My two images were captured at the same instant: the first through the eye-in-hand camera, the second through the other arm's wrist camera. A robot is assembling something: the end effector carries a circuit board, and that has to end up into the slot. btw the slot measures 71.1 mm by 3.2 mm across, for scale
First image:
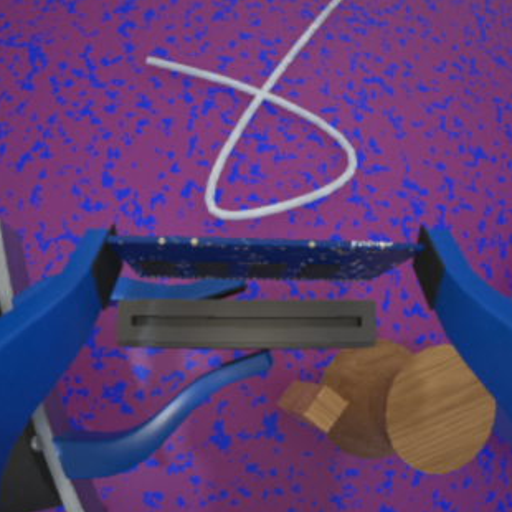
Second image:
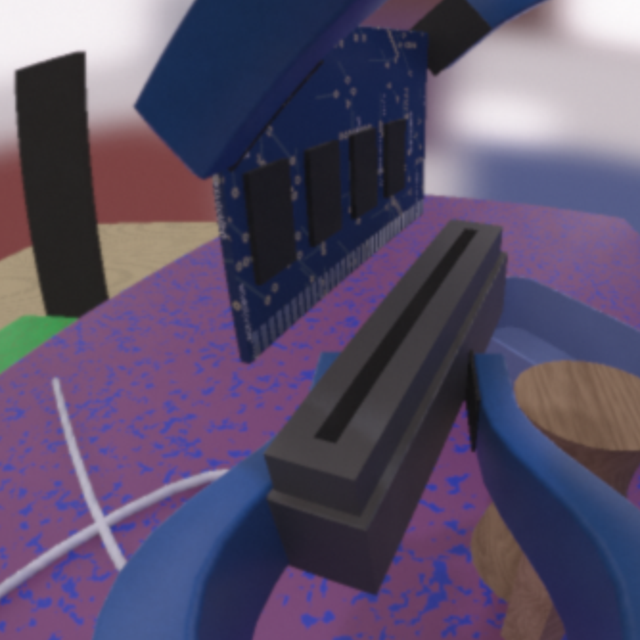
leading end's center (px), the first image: [256, 277]
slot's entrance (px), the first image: [246, 322]
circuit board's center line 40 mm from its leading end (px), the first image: [270, 244]
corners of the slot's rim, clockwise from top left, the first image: [131, 315], [361, 316], [361, 326], [131, 325]
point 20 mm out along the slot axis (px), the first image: [244, 315]
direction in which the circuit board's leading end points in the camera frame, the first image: [-0.15, 0.20, 0.97]
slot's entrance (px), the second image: [419, 302]
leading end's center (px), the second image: [356, 265]
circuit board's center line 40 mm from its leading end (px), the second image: [352, 39]
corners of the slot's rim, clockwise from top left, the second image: [464, 228], [478, 230], [335, 443], [313, 437]
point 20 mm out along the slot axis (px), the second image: [418, 191]
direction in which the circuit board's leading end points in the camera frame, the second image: [-0.03, 0.80, 0.60]
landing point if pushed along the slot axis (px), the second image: [358, 283]
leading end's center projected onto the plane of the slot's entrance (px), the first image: [256, 279]

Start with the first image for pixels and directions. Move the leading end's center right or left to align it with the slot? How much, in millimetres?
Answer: left, 3 mm

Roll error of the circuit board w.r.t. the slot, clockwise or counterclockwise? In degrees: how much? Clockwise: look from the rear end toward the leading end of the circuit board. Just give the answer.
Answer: 0.0 degrees

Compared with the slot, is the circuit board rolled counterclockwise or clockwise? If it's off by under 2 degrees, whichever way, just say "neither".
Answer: neither

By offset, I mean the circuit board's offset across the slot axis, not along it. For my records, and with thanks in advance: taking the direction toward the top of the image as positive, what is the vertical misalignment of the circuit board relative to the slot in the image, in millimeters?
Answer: +13 mm

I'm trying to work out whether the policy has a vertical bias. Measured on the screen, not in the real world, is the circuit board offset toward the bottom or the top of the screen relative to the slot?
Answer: Top

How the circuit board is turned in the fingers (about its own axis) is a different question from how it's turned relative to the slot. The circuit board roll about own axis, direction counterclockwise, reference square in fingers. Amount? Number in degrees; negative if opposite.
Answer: 0.0

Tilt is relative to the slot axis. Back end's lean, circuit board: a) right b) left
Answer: a
